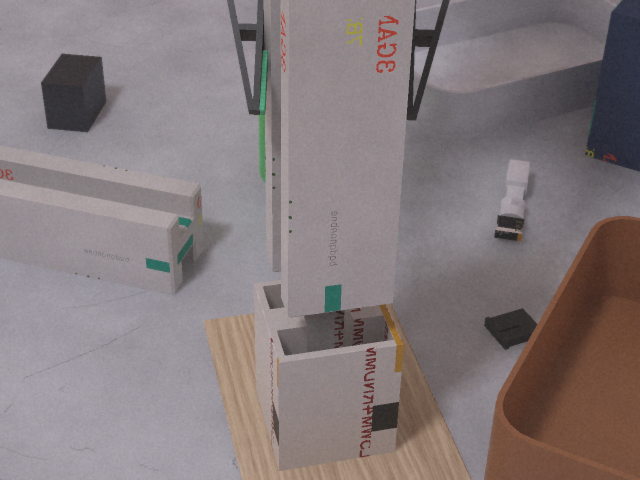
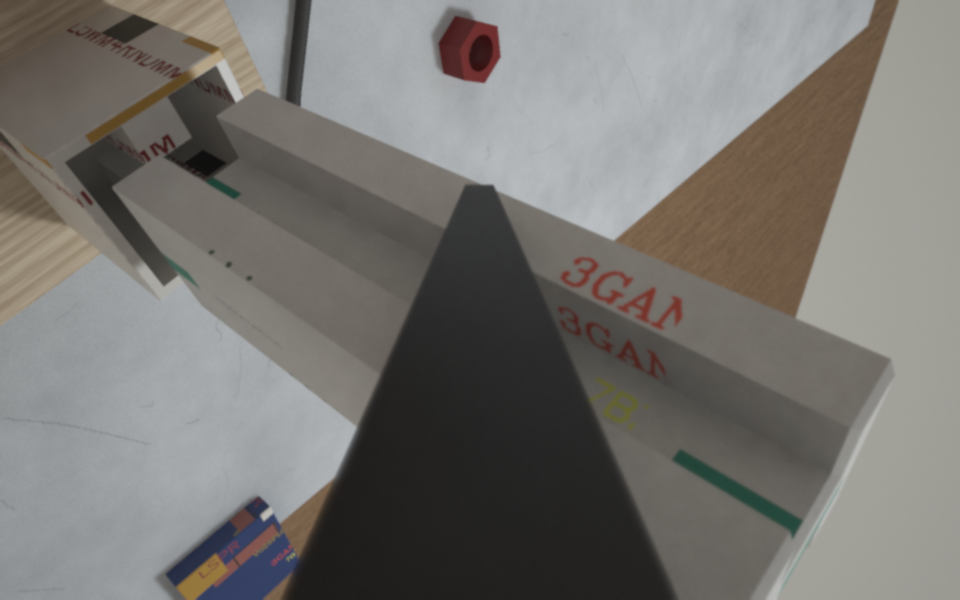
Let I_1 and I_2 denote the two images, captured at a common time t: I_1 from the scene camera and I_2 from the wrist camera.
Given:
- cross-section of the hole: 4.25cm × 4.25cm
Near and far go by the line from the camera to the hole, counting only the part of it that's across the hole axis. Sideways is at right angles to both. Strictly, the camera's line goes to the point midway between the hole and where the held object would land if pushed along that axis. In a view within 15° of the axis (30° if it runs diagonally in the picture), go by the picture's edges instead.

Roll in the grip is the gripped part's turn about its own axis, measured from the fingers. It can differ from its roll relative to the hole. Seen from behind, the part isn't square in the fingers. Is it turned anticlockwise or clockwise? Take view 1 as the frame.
anticlockwise

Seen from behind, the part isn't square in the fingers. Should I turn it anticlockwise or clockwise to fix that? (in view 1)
clockwise

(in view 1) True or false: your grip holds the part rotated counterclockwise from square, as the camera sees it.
True
